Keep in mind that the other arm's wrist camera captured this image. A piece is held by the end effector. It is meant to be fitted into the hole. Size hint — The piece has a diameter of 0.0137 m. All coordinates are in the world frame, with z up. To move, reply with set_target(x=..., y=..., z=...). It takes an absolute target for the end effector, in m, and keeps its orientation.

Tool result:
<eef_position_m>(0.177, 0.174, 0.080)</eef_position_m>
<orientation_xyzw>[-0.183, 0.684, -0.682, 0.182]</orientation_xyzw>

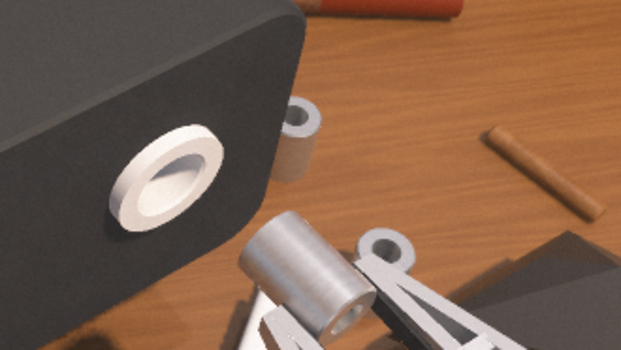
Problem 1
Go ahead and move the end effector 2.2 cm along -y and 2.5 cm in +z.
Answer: set_target(x=0.177, y=0.152, z=0.105)
